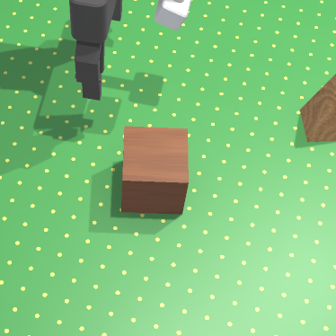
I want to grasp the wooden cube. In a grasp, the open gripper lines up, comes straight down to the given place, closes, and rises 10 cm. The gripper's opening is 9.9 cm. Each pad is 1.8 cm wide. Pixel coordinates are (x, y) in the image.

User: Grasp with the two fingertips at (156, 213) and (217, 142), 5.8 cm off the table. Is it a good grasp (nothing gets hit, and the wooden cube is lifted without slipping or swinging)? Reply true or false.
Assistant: false
